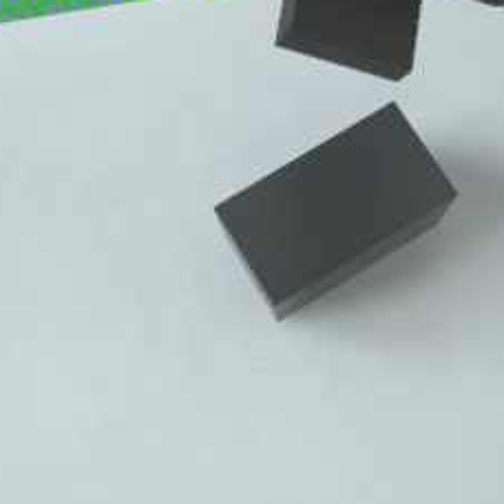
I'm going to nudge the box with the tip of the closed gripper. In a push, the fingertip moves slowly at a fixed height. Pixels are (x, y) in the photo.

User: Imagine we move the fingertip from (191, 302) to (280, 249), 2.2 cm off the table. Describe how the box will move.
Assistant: It slides along with almost no turn.
